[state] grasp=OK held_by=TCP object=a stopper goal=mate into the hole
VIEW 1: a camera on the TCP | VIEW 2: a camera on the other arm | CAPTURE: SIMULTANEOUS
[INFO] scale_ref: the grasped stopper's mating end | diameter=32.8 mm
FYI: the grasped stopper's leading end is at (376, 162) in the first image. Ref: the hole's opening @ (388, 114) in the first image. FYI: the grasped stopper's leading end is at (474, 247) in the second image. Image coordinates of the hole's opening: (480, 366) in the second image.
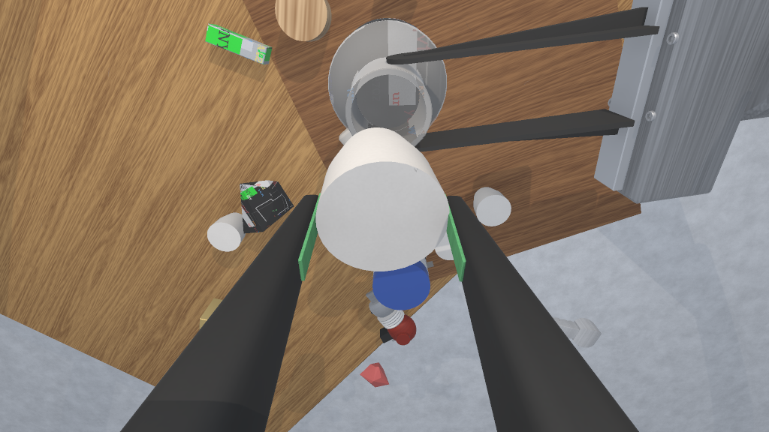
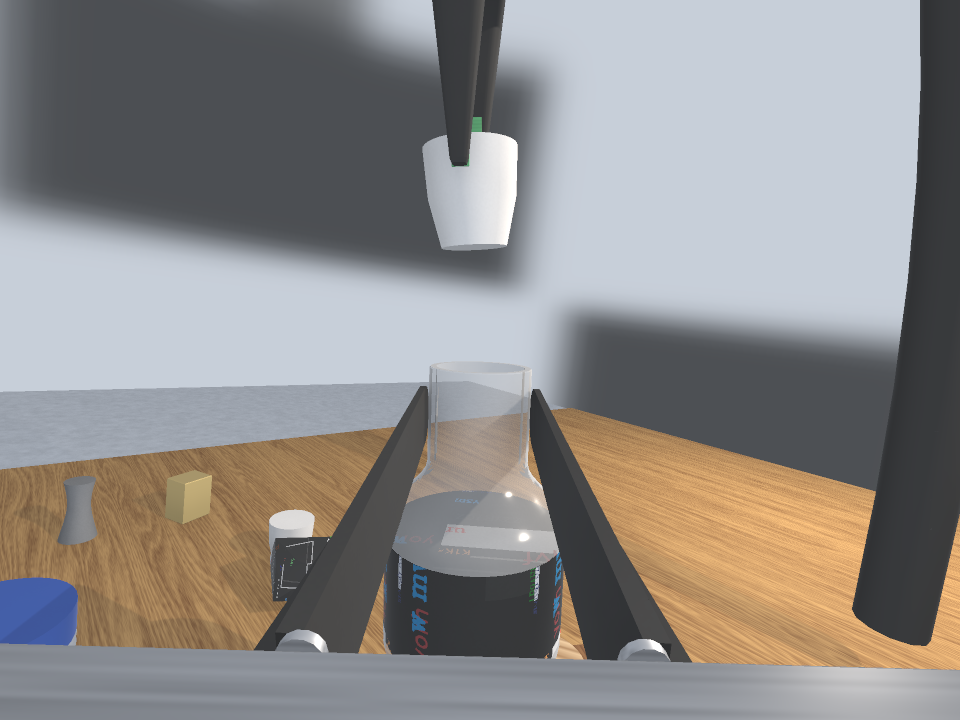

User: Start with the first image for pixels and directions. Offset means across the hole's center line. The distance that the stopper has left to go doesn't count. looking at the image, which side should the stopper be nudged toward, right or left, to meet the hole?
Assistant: right
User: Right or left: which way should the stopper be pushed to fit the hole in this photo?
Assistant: It should be pushed to the right.
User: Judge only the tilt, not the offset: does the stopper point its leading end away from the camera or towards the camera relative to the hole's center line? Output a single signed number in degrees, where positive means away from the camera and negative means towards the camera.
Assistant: -4
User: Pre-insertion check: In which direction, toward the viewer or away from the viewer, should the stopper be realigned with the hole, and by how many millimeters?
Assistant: Toward the viewer, 4.5 mm
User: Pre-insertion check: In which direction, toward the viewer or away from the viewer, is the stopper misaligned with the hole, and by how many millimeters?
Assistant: Away from the viewer, 4.5 mm
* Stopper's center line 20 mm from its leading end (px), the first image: (379, 192)
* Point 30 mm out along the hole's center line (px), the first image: (389, 135)
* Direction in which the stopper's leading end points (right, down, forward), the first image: [-0.07, -0.56, 0.82]
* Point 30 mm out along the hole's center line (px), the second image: (483, 286)
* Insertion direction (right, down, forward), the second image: [-0.03, 0.99, 0.10]
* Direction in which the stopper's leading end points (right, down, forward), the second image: [0.04, 0.99, 0.16]
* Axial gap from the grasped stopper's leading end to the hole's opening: 44.9 mm
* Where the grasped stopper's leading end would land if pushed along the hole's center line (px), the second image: (470, 364)
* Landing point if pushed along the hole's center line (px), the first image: (378, 124)
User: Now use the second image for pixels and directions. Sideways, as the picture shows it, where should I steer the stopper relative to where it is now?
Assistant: Further right
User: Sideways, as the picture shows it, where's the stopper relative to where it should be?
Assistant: Too far left
